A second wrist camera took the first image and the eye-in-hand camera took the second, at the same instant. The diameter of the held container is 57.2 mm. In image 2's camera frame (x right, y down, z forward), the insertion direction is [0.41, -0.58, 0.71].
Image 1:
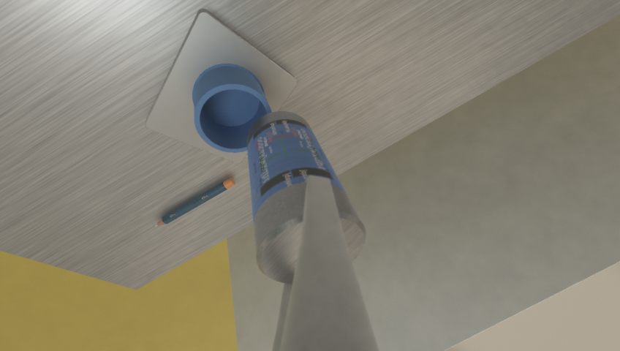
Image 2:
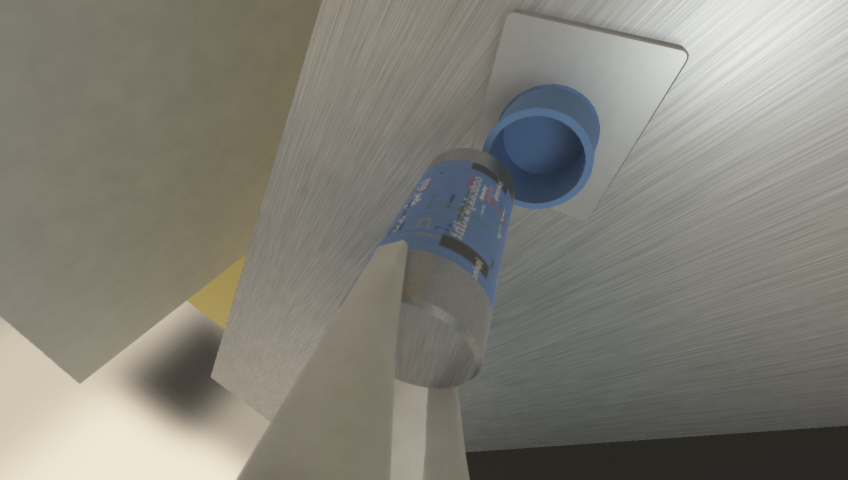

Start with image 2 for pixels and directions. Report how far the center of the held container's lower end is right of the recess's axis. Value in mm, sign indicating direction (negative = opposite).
-28.4
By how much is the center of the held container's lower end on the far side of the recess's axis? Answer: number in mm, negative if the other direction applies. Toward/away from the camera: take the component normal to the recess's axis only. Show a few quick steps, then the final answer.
Image 2: leading end at (467, 190), recess at (533, 163)
Image 1: leading end at (280, 141), recess at (235, 121)
Let g be the gap along the axis, d the offset away from image 2's camera, and s the offset to the right in image 2
s ≈ -28.4 mm
In image 2 it looks 27.1 mm out along the axis: 0.43 g + 0.89 d + 0.13 s = 27.1
In image 1 it looks 22.4 mm out along the axis: 0.47 g - 0.58 d - 0.66 s = 22.4
Solving: g = 31.6 mm, d = 19.3 mm
Final answer: +19.3
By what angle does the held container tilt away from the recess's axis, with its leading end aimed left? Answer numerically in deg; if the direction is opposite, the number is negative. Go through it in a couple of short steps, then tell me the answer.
Leading end at (467, 190)
50 mm back along its center line: (447, 239)
If it were straight, that would be at (437, 236)
The difference has a component of 10.5 px right
At about 1.94 px/mm, that's 10.5 / 1.94 = 5.4 mm
Its back end leans asin(5.4 / 50) = 6° that way, so its leading end points left
Final answer: +6
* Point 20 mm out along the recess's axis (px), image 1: (237, 132)
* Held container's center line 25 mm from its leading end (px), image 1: (285, 157)
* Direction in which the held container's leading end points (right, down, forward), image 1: [-0.23, -0.60, 0.77]
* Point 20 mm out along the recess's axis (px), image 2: (528, 177)
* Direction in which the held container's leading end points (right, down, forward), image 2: [0.31, -0.61, 0.73]
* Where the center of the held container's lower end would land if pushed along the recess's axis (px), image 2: (481, 168)
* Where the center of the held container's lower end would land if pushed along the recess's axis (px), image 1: (272, 123)
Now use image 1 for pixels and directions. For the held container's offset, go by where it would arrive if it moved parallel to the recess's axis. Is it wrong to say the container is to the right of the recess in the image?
No
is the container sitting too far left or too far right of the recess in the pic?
too far right
